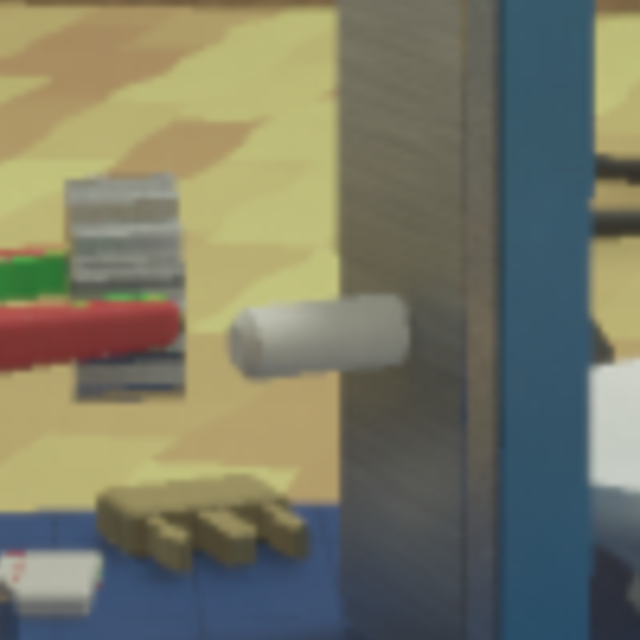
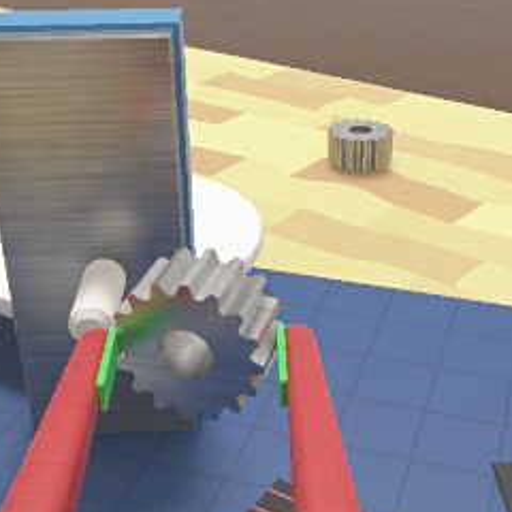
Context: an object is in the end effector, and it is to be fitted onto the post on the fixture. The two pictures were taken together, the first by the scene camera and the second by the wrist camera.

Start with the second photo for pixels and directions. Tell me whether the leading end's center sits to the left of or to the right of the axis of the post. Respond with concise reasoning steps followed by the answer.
Leading end at (210, 314), post at (90, 330)
Gap along the axis ≈ 20.7 mm
Pushed straight on, it lands at (213, 266)
Its miss has a component of 110.4 px right
Scale that way ≈ 4.31 px/mm
Offset = 110.4 / 4.31 = 25.6 mm
So: Right
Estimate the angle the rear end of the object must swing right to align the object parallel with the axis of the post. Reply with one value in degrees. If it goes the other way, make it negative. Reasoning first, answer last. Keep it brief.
Leading end at (210, 314)
10 mm back along its center line: (194, 340)
If it were straight, that would be at (208, 340)
The difference has a component of 14.3 px left
At about 4.99 px/mm, that's 14.3 / 4.99 = 2.9 mm
Its rear end leans asin(2.9 / 10) = 17° that way, so its leading end points right
So: 17
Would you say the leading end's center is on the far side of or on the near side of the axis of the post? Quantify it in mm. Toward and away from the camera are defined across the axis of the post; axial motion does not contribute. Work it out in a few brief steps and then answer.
The second photo: leading end at (210, 314), post at (90, 330)
The first photo: leading end at (178, 286), post at (235, 346)
Let g be the gap along the axis, d the offset away from the second photo's camera, and s the offset to the right in the second photo
s ≈ 25.6 mm
In the second photo it looks -9.6 mm out along the axis: 0.56 g + 0.82 d - 0.09 s = -9.6
In the first photo it looks 7.2 mm out along the axis: 0.93 g + 0.16 d - 0.33 s = 7.2
Solving: g = 20.8 mm, d = -23.1 mm
So: Near side, 23.1 mm
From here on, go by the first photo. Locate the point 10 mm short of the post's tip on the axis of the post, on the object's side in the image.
(173, 352)
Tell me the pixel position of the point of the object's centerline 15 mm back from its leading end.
(72, 291)
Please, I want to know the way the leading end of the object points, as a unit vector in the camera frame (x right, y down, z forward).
[1.00, -0.05, 0.02]
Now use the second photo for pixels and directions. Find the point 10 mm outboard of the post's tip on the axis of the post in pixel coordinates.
(83, 354)
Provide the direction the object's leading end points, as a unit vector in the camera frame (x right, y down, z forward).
[0.29, -0.48, 0.83]
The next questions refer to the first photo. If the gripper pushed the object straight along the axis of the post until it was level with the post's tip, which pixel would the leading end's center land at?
(312, 272)
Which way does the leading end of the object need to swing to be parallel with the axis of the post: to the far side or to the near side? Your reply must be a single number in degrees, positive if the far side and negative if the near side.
17
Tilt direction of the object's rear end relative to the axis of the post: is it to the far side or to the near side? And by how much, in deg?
Far side, 17 degrees
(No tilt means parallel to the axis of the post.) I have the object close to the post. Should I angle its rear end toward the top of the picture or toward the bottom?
Bottom
